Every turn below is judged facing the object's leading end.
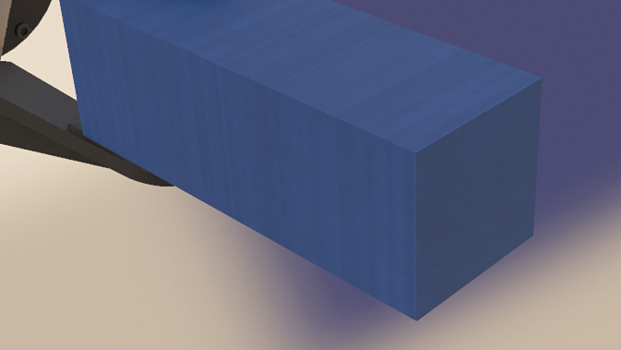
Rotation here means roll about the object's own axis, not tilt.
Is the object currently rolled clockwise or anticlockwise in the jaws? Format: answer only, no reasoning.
Anticlockwise

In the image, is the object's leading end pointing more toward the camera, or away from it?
Toward
